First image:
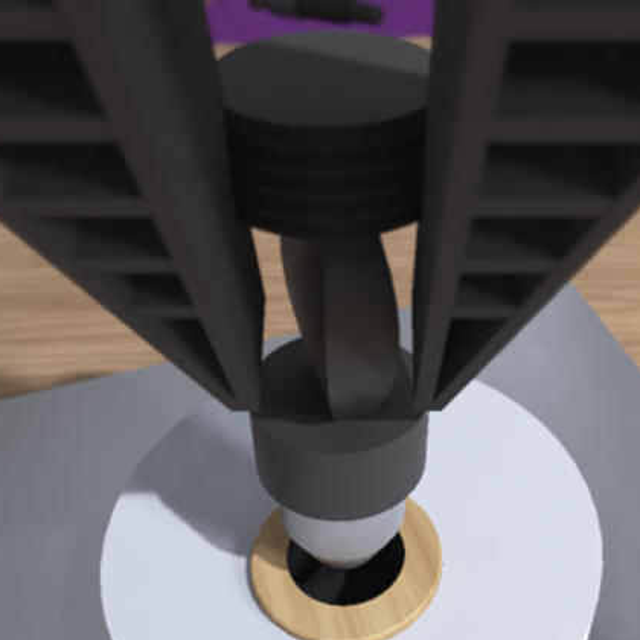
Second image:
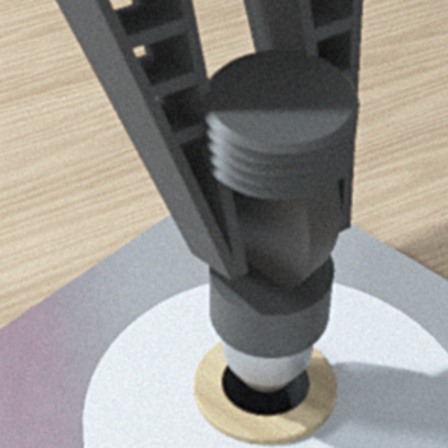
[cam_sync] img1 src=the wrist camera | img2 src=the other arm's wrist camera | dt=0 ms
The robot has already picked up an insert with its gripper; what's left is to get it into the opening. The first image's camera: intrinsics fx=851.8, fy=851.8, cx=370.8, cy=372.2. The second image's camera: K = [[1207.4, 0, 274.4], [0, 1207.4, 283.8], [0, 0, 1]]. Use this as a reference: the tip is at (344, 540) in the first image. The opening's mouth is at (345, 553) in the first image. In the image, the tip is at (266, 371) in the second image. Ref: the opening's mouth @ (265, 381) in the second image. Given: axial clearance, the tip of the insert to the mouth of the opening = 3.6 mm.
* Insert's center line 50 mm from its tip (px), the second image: (274, 210)
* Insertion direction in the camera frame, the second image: [-0.05, 0.71, 0.70]
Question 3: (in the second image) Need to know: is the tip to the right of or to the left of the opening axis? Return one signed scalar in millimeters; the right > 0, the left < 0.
0
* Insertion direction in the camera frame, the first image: [0.04, 0.72, 0.69]
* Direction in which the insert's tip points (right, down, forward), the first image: [0.00, 0.75, 0.66]
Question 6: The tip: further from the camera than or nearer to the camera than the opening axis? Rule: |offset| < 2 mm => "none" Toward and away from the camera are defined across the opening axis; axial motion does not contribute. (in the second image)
none
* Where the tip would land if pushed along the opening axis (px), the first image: (345, 553)
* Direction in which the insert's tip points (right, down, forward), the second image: [-0.04, 0.67, 0.75]
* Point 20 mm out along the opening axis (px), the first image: (337, 477)
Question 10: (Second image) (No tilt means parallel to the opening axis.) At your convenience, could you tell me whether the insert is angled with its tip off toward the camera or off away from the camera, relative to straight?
Away
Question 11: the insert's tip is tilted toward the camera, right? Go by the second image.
no
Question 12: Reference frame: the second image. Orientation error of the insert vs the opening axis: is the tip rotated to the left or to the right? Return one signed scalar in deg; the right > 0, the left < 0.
0
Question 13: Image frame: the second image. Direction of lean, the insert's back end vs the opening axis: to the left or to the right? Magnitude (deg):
0°
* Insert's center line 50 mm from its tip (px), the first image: (335, 293)
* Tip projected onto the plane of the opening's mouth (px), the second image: (265, 381)
